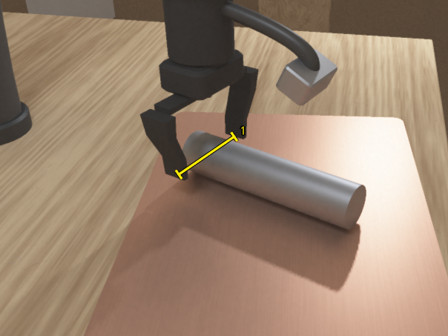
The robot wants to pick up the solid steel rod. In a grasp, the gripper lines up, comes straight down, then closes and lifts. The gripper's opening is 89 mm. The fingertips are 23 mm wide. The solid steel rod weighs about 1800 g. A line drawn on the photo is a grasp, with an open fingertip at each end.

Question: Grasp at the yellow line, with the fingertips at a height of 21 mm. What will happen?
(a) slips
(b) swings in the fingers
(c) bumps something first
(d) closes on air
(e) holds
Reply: b
